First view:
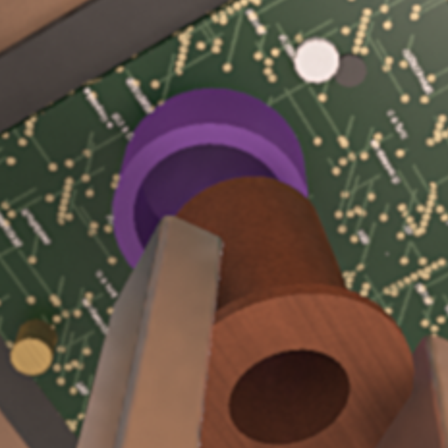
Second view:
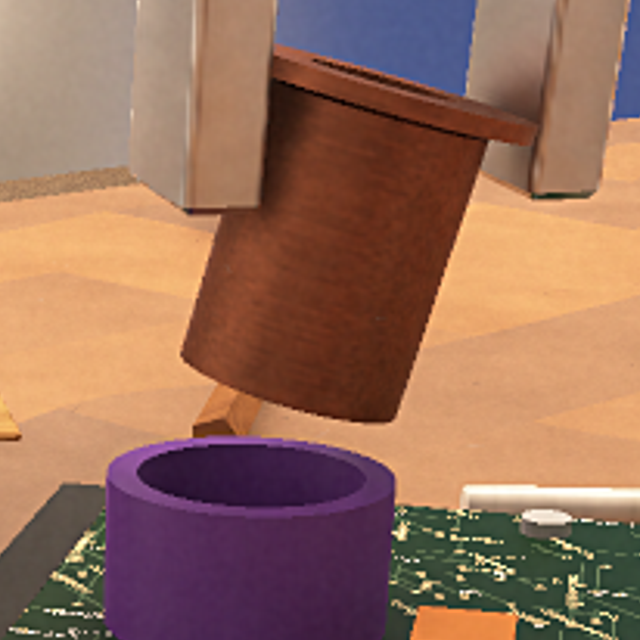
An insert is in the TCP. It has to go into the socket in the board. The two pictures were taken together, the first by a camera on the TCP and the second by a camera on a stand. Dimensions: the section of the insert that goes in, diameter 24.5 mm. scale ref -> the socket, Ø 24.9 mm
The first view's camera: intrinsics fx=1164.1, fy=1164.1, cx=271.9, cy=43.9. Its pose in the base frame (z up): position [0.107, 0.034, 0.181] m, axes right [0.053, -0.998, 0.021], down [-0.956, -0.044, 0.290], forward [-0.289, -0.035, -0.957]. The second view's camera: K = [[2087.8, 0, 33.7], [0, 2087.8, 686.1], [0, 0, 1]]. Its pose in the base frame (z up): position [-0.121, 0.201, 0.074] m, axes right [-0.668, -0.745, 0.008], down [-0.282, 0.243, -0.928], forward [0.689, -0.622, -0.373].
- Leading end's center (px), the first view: (243, 244)
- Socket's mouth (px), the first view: (211, 215)
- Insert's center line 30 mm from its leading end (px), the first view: (284, 381)
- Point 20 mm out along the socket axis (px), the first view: (207, 276)
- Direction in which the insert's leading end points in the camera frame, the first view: [-0.20, -0.44, 0.87]
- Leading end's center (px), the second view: (288, 384)
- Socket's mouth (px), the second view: (250, 474)
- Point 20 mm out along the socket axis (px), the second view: (259, 290)
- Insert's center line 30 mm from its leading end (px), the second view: (374, 109)
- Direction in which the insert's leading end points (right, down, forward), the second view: [-0.26, 0.90, 0.35]
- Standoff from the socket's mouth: 0.9 cm
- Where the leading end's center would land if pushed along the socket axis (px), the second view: (283, 466)
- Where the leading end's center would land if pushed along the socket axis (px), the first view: (243, 218)
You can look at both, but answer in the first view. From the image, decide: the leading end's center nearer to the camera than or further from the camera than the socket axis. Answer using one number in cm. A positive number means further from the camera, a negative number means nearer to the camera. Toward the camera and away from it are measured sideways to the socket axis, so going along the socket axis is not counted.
0.0
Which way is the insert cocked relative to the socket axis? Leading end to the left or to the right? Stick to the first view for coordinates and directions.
Left
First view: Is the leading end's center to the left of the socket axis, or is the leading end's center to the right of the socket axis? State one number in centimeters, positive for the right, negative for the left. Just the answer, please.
0.5
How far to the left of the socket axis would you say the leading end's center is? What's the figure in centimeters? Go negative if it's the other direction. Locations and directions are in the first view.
-0.5
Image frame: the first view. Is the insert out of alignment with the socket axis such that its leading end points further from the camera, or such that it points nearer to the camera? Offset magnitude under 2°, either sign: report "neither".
Nearer
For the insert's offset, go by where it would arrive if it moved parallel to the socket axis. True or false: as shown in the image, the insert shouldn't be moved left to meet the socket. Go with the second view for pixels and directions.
False
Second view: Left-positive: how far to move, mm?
4 mm
